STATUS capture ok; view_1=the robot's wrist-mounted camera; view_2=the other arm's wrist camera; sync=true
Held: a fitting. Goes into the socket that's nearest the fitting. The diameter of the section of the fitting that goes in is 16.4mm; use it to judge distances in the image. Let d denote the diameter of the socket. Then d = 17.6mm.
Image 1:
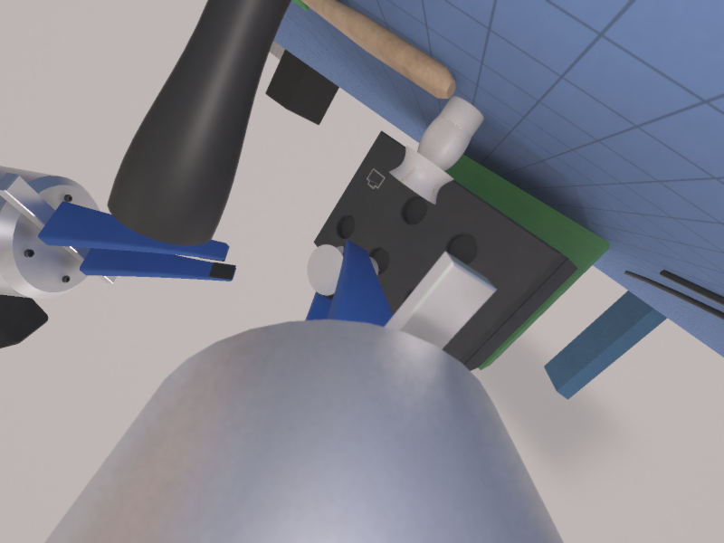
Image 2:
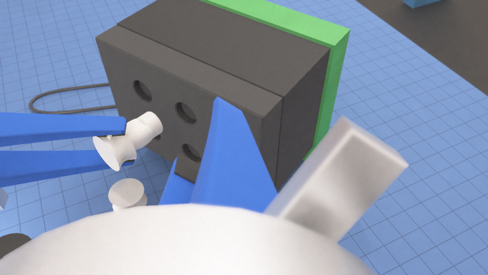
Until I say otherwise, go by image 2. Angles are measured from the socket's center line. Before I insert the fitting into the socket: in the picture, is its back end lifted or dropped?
Lifted

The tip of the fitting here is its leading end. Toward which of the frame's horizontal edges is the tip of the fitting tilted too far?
Toward the bottom edge

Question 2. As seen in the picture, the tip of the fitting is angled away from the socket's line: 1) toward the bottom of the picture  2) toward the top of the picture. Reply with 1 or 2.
1

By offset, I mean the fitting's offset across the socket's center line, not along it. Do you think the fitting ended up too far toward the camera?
No

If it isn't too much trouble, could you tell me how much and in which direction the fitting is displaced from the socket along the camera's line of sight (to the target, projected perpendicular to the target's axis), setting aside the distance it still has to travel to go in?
5.0 mm away from the camera

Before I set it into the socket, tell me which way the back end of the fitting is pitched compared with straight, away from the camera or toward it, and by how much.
Away from the camera by 4°

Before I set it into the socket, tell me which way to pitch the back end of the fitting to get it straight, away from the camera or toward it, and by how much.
Toward the camera by 4°

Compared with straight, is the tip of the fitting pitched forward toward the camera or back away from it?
The tip is pitched forward toward the camera.

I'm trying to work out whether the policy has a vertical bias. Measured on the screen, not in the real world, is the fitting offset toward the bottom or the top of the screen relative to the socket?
Top

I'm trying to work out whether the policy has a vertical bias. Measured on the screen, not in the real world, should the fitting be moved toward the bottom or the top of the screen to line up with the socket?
Bottom

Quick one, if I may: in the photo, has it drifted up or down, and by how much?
Up, 9.0 mm
